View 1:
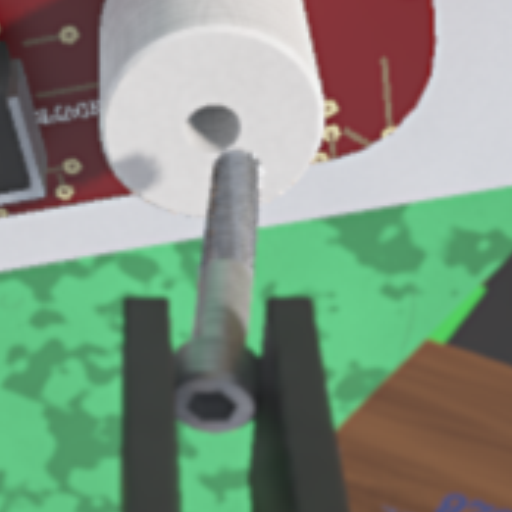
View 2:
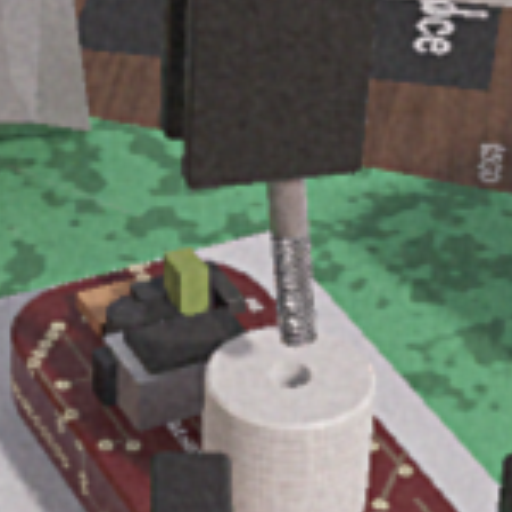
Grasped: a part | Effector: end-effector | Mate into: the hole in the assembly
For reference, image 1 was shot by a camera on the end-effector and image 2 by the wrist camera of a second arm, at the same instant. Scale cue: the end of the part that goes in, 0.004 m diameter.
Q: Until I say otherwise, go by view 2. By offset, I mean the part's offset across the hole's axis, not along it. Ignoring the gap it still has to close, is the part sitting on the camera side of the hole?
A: Yes
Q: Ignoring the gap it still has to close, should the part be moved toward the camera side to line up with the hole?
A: No
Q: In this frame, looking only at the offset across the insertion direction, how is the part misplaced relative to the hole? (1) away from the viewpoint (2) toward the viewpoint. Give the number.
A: 2
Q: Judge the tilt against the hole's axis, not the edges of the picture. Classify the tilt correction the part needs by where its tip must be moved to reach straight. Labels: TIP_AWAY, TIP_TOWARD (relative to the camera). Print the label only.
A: TIP_AWAY
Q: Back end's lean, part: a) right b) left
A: b
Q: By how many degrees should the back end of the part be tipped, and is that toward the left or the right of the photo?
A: 7.5°, toward the right.
